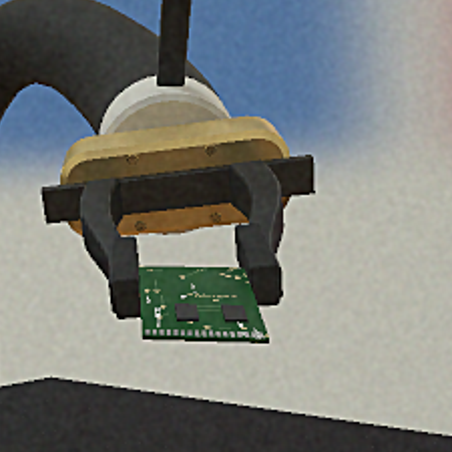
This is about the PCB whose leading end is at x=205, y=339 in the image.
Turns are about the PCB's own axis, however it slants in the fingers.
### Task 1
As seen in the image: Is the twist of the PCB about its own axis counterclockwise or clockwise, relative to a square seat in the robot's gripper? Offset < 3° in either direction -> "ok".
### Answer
clockwise
